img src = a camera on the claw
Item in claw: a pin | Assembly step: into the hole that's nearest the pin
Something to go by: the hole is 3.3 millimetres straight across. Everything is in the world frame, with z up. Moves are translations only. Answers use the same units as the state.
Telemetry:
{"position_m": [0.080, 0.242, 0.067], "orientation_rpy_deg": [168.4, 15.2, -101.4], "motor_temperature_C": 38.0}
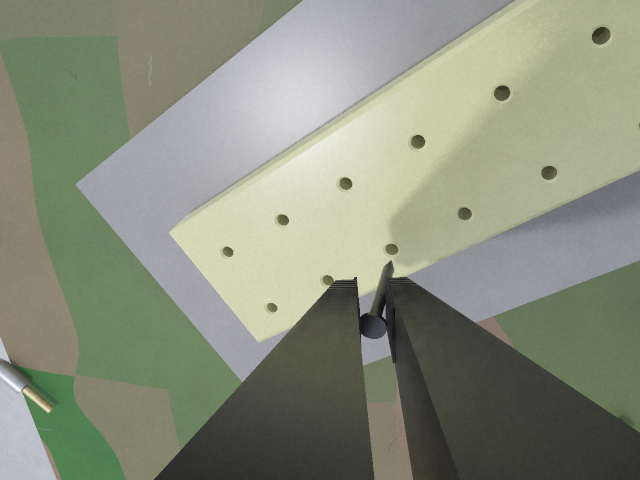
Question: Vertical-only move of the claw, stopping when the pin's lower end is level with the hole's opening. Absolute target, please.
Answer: [0.080, 0.242, 0.066]
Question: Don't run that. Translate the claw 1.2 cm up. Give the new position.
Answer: [0.080, 0.242, 0.079]
